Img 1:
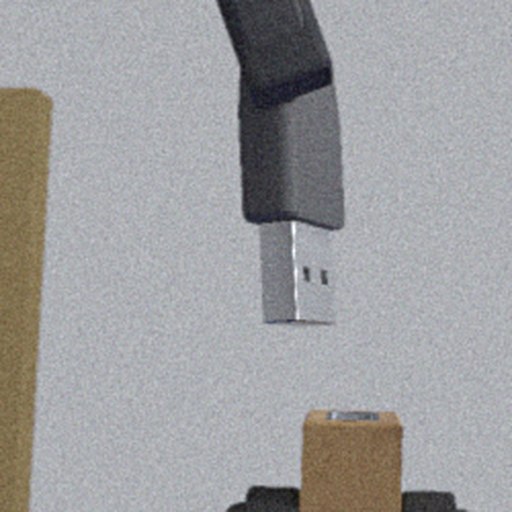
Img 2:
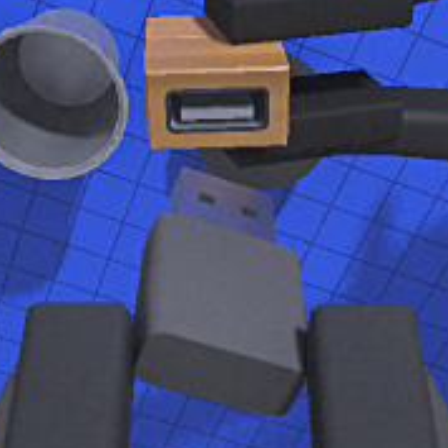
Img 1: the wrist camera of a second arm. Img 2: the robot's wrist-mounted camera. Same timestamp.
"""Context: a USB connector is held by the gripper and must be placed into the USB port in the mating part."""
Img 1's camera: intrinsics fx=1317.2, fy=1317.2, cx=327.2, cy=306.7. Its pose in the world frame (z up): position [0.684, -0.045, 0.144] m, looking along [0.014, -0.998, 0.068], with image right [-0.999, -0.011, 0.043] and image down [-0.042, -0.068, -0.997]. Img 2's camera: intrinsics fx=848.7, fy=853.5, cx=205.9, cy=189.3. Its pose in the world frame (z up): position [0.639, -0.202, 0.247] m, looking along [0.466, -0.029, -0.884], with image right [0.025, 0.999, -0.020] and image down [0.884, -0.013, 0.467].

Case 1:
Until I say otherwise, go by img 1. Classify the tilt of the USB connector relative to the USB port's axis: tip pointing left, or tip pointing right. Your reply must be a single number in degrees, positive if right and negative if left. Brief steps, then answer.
Tip at [300, 324]
20 mm back along its center line: [292, 160]
If it were straight, that would be at [305, 158]
The difference has a component of 12.6 px left
At about 8.26 px/mm, that's 12.6 / 8.26 = 1.5 mm
Its tail end leans asin(1.5 / 20) = 4° that way, so its tip points right
Answer: 4
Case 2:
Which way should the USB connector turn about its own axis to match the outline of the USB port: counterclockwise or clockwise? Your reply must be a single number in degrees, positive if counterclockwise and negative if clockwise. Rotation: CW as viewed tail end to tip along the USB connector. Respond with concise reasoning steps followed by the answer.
Across its tip, its midline runs from [283, 325] to [317, 323]
Matched to the USB port, that would run from [281, 325] to [319, 323]
So it's rolled about 21° clockwise
Answer: 21
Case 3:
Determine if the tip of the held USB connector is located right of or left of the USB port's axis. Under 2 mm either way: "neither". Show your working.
Tip at [300, 324], USB port at [353, 416]
Gap along the axis ≈ 10.8 mm
Pushed straight in, it lands at [298, 414]
Its miss has a component of 54.9 px left
Scale that way ≈ 8.32 px/mm
Offset = 54.9 / 8.32 = 6.6 mm
Answer: Left
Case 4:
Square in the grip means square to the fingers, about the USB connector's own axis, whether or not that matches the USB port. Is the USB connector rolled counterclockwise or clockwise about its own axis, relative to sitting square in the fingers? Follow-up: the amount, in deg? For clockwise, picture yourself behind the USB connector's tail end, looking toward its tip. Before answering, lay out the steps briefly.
Across its tip, its midline runs from [283, 325] to [317, 323]
Square in the fingers, that would run from [281, 325] to [319, 323]
So it's rolled about 21° clockwise
Answer: 21° clockwise
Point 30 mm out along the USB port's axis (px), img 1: [359, 166]
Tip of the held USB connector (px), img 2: [221, 193]
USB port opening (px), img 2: [217, 110]
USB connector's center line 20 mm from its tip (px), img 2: [220, 299]
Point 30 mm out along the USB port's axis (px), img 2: [234, 228]
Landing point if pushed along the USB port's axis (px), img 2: [216, 155]
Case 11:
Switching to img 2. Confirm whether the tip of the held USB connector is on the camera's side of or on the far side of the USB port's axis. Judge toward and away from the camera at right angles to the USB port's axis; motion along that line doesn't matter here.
Far side
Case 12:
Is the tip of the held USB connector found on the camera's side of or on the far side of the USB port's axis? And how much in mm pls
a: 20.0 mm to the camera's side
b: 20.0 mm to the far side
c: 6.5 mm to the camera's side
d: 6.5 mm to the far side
d
